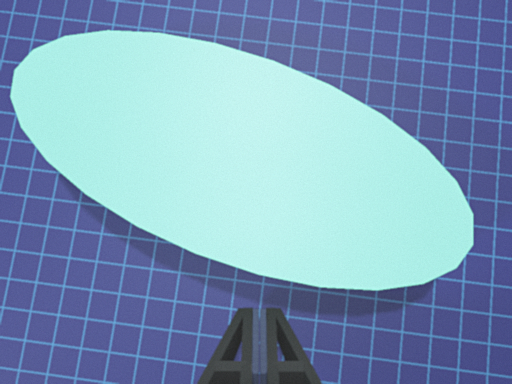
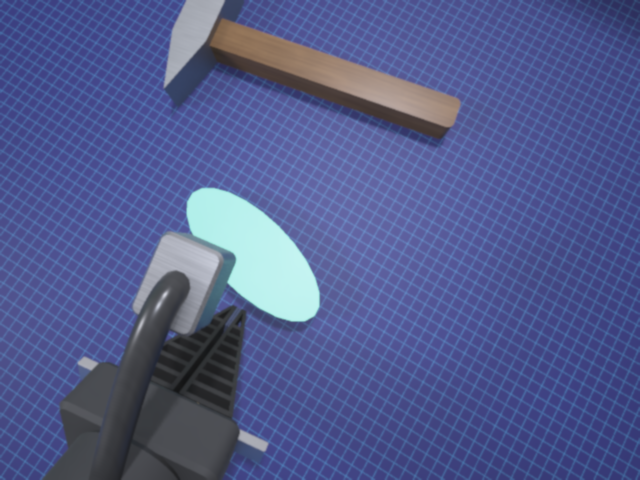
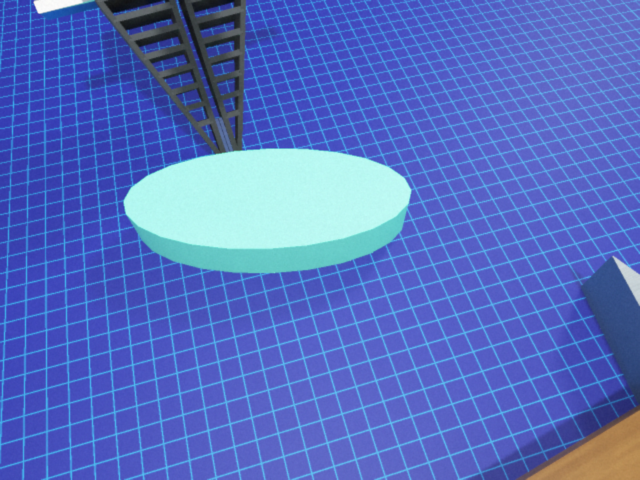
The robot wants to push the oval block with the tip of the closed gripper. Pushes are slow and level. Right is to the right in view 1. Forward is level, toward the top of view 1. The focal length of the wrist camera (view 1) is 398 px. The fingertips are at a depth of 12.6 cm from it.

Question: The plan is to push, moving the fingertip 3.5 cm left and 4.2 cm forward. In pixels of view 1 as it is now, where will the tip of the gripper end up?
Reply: (154, 185)

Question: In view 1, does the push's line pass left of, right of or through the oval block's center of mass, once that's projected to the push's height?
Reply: Left of it

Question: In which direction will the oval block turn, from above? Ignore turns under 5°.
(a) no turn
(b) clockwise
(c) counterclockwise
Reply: b
